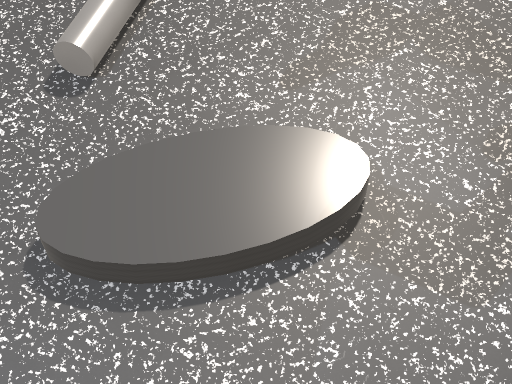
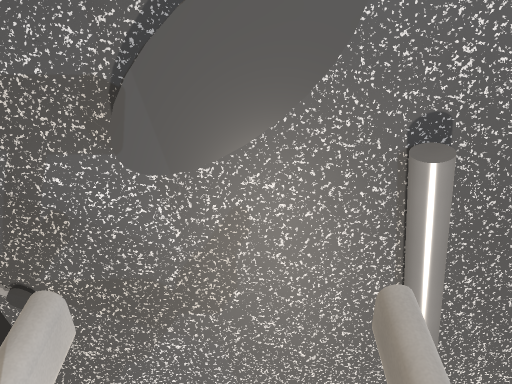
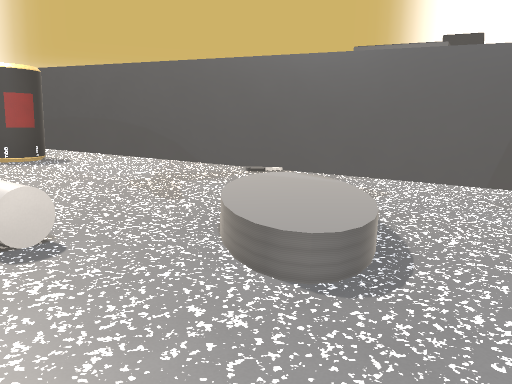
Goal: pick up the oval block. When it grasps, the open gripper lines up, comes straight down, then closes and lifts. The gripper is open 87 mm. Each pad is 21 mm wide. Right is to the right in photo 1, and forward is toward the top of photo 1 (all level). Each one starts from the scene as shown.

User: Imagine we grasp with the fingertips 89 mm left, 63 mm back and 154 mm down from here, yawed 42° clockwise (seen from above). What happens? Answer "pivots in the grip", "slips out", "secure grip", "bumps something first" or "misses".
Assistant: slips out

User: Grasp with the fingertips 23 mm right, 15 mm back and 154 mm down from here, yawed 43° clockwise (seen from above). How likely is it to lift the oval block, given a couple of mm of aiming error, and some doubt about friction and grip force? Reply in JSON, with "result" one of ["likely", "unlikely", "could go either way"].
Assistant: {"result": "likely"}

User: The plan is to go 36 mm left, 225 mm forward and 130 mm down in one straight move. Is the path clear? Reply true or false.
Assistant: true

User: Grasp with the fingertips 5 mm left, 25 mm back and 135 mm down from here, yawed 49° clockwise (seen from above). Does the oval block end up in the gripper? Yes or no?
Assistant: No

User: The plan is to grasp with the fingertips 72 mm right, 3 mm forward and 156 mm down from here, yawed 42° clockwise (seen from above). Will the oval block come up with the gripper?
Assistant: No.

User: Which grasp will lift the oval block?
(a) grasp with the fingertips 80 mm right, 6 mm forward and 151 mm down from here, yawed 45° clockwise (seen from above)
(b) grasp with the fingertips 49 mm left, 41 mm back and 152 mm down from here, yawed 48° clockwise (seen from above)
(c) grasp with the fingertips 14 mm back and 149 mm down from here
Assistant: (b)

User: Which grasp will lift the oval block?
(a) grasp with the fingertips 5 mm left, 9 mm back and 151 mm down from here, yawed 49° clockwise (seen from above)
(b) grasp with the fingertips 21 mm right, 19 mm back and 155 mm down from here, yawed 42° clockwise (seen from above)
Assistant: (b)

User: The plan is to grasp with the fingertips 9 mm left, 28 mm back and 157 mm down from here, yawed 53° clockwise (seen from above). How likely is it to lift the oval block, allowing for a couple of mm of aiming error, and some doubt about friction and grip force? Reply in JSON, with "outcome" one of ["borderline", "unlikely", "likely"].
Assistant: {"outcome": "likely"}
